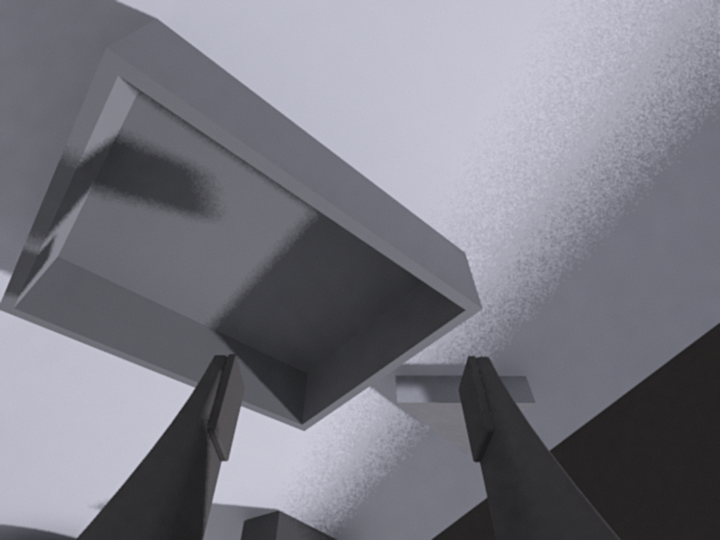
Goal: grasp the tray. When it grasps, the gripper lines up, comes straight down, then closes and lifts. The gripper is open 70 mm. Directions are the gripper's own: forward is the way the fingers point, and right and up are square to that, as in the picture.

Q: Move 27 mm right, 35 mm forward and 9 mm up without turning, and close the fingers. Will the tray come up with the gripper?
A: Yes
